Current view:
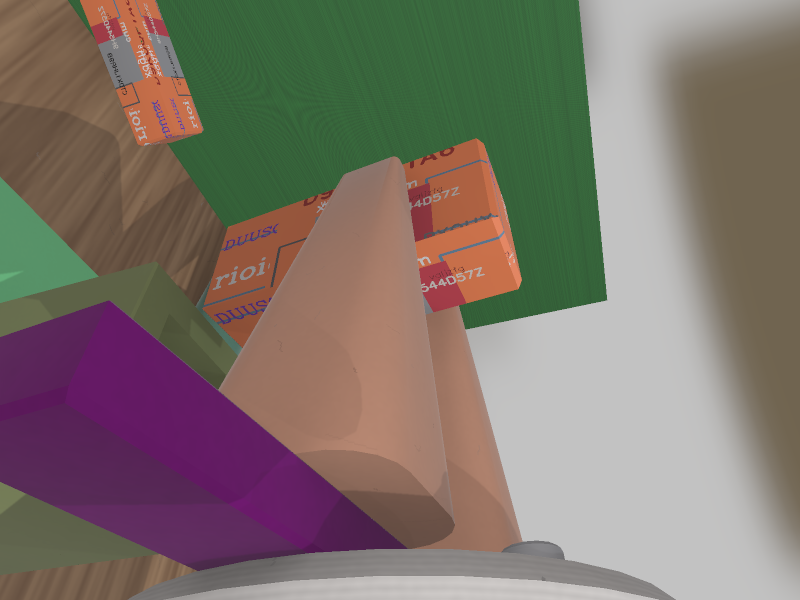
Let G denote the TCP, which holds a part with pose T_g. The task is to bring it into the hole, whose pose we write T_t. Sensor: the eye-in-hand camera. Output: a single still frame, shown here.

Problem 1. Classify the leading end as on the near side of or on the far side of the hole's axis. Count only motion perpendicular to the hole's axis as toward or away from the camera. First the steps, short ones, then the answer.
Leading end at [238, 294], hole at [180, 400]
Gap along the axis ≈ 4.3 mm
Pushed straight in, it lands at [219, 298]
Its miss has a component of 58.7 px to the far side
Scale that way ≈ 3.17 px/mm
Offset = 58.7 / 3.17 = 18.5 mm
So: Far side
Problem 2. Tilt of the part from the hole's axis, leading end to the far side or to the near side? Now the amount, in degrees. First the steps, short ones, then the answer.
Leading end at [238, 294]
50 mm back along its center line: [478, 218]
If it were straight, that would be at [483, 234]
The difference has a component of 1.7 px to the near side
At about 0.65 px/mm, that's 1.7 / 0.65 = 2.6 mm
Its tail end leans asin(2.6 / 50) = 3° that way, so its leading end points to the far side
So: 3 deg to the far side
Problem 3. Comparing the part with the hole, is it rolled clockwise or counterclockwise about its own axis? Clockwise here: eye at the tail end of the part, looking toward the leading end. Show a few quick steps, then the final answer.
Across its leading end, its midline runs from [215, 269] to [258, 316]
Matched to the hole, that would run from [215, 268] to [258, 317]
So it's rolled about 2° counterclockwise
So: Counterclockwise
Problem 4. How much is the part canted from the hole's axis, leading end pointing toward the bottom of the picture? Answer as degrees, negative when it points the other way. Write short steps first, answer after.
Leading end at [238, 294]
50 mm back along its center line: [478, 218]
If it were straight, that would be at [483, 234]
The difference has a component of 15.7 px toward the top of the picture
At about 5.61 px/mm, that's 15.7 / 5.61 = 2.8 mm
Its tail end leans asin(2.8 / 50) = 3° that way, so its leading end points toward the bottom of the picture
So: 3
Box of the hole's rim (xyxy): [118, 313, 225, 492]
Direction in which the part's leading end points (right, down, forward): [-0.92, 0.27, 0.27]
